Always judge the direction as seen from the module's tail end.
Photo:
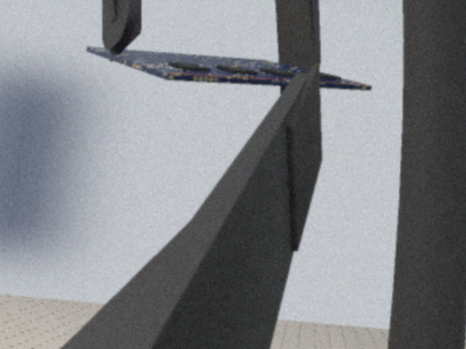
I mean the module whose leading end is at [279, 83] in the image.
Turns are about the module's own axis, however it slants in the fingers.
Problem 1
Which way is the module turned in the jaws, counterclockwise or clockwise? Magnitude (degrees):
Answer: 9° clockwise
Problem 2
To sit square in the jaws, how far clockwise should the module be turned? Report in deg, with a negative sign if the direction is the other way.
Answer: -9
